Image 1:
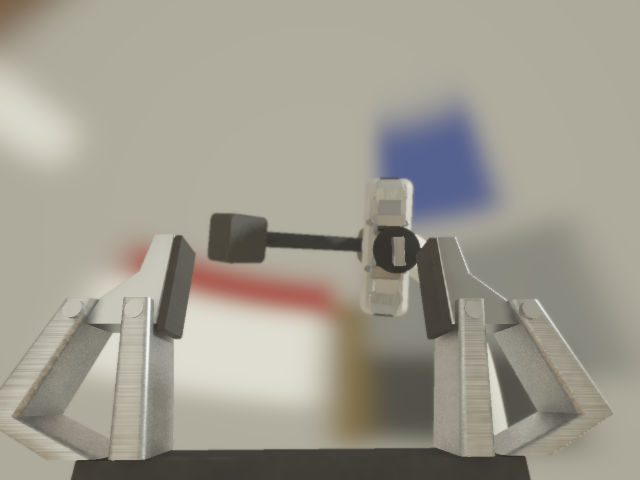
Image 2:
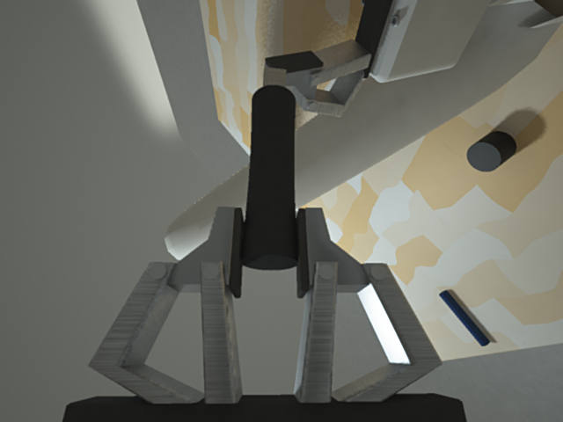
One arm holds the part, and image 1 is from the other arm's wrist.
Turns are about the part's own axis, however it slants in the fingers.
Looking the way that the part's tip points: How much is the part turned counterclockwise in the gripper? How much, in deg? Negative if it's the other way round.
-5

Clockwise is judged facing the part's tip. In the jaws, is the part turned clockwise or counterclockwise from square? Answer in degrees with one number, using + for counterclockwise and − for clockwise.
5
